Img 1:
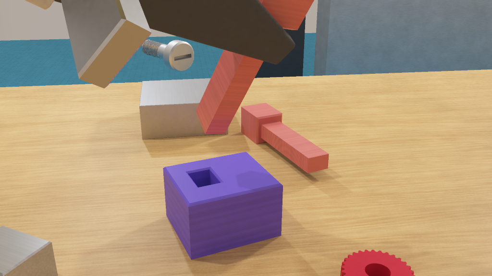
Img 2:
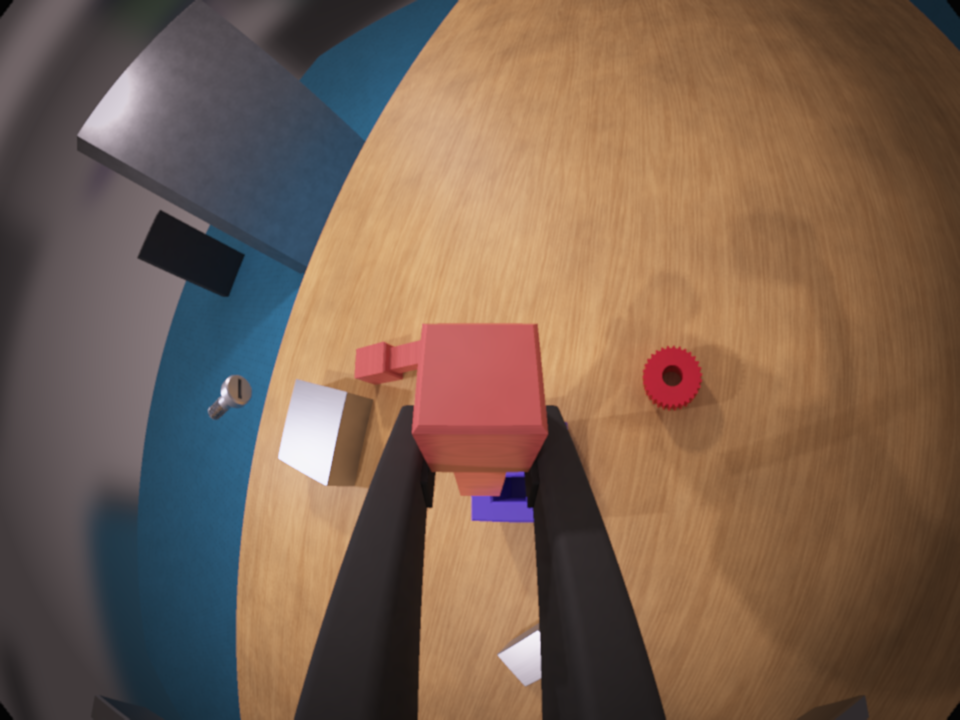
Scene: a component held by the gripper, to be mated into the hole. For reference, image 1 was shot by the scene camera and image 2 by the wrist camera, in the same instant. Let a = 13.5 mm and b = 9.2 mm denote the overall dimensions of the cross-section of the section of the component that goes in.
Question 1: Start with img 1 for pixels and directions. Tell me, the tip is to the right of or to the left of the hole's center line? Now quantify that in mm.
3 mm right
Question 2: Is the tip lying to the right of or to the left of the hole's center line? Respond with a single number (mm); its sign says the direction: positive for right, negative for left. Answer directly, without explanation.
+3
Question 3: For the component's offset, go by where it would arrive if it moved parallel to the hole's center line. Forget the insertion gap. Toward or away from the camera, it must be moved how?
Toward the camera
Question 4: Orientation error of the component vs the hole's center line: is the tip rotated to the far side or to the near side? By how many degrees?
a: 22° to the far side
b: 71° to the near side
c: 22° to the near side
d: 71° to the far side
a
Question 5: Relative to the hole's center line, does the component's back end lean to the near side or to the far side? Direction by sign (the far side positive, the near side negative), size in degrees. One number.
-22
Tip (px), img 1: (210, 122)
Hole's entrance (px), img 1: (204, 176)
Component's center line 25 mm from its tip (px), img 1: (231, 79)
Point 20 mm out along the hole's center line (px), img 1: (202, 135)
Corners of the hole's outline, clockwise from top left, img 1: (187, 172), (209, 167), (221, 181), (198, 186)
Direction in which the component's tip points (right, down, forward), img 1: [-0.39, 0.68, 0.63]
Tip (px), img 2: (479, 483)
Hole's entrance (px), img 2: (508, 489)
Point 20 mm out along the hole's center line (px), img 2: (487, 492)
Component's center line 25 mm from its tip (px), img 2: (479, 466)
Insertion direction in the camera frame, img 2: [0.45, 0.26, 0.85]
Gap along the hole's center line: 25 mm
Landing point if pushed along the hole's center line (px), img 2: (507, 480)
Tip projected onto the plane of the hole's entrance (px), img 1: (211, 175)
